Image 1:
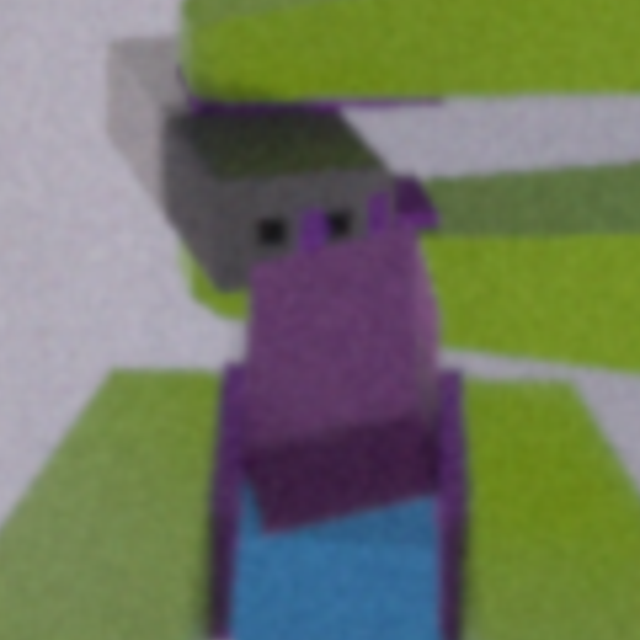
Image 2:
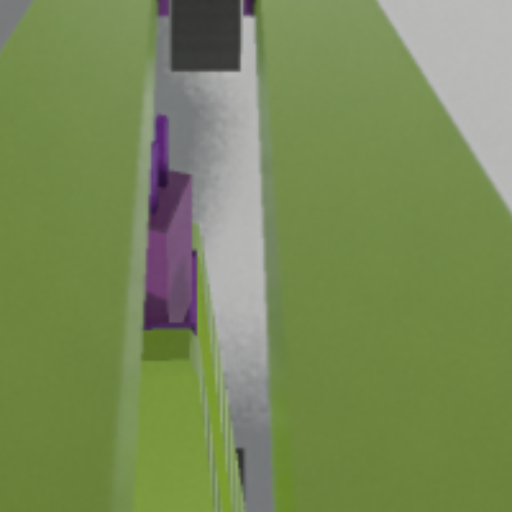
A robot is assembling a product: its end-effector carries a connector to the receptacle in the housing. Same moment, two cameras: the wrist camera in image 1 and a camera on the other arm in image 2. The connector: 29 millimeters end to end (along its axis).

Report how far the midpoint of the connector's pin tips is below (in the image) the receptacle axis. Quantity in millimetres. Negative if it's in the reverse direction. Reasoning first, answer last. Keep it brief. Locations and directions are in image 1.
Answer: Tip at (347, 210), receptacle at (304, 230)
Gap along the axis ≈ 8.7 mm
Pushed straight in, it lands at (295, 147)
Its miss has a component of 83.4 px up in the image
Scale that way ≈ 17.51 px/mm
Offset = 83.4 / 17.51 = 4.8 mm
Answer: -4.8
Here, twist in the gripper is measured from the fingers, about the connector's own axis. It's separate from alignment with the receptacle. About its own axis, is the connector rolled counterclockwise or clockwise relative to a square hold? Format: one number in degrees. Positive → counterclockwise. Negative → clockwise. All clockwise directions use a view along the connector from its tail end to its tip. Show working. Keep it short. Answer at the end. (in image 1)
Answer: Across its tip, its midline runs from (304, 221) to (391, 199)
Square in the fingers, that would run from (302, 209) to (393, 211)
So it's rolled about 17° counterclockwise
Answer: 17
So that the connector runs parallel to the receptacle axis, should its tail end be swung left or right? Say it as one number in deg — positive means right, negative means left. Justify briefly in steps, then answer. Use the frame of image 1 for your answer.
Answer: Tip at (347, 210)
20 mm back along its center line: (342, 383)
If it were straight, that would be at (485, 376)
The difference has a component of 136.5 px left
At about 21.26 px/mm, that's 136.5 / 21.26 = 6.4 mm
Its tail end leans asin(6.4 / 20) = 19° that way, so its tip points right
Answer: 19
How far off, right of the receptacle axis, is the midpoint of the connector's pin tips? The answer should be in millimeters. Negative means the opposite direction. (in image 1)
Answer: -0.4
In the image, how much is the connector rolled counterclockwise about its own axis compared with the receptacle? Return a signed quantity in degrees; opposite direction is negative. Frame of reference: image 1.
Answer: 17
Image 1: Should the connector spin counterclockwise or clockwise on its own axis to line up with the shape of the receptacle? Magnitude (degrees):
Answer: 17 deg clockwise
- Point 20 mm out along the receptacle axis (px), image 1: (429, 388)
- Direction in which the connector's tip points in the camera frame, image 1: [-0.02, -0.43, 0.90]
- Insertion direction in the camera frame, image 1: [-0.34, -0.41, 0.84]
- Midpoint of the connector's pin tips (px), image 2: (155, 131)
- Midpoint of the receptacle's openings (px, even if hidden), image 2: (205, 49)
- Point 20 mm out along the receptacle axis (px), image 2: (205, 238)
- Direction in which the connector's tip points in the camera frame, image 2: [0.02, -0.78, -0.62]
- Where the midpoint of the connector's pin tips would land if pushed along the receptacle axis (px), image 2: (154, 47)
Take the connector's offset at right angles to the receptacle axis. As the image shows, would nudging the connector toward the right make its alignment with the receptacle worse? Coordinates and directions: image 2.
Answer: No
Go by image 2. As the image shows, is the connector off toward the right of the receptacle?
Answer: No
